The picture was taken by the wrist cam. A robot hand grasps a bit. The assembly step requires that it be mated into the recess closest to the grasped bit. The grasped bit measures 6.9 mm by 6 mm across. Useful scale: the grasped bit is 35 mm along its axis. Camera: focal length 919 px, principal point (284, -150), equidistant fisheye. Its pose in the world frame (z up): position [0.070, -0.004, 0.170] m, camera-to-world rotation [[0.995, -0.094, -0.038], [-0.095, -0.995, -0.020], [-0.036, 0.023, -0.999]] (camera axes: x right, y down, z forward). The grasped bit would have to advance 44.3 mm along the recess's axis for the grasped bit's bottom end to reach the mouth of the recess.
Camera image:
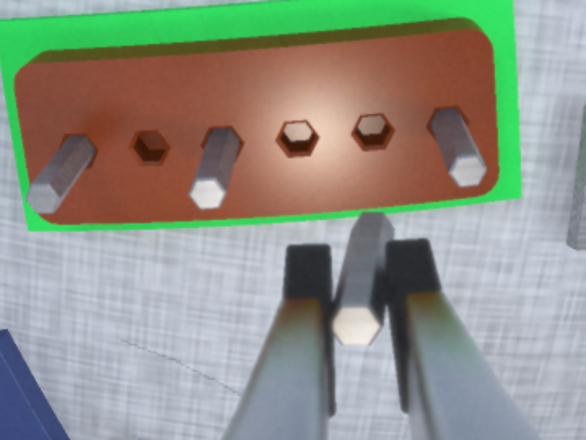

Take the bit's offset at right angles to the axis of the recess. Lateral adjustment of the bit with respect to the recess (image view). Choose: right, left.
Right
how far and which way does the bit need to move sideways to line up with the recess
3 mm right
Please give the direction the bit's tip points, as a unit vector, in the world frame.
[0.11, -0.09, -0.99]
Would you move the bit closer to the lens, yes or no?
Yes
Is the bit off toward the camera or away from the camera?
away from the camera
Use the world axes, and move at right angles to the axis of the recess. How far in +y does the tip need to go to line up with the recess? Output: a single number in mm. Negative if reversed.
1
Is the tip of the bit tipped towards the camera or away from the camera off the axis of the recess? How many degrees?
5 degrees away
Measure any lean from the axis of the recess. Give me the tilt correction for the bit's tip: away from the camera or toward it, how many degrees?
Toward the camera, 5°
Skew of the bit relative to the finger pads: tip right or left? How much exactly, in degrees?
7 degrees right
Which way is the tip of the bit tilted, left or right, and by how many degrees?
Right, 6 degrees
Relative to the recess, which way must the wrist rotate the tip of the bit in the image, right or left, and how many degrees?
Left, 6 degrees
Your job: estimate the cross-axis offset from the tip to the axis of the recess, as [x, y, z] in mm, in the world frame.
[2.5, 0.9, 0.0]
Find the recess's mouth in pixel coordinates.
(372, 132)
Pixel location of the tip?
(373, 228)
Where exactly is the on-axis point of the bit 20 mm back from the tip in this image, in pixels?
(364, 278)
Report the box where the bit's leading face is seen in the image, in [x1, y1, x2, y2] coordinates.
[355, 213, 391, 243]
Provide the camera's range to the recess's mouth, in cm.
18.9 cm
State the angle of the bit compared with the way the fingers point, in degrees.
8
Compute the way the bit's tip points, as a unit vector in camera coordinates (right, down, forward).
[0.15, 0.05, 0.99]
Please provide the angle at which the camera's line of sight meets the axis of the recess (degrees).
19
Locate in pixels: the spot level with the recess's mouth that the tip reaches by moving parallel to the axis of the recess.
(361, 137)
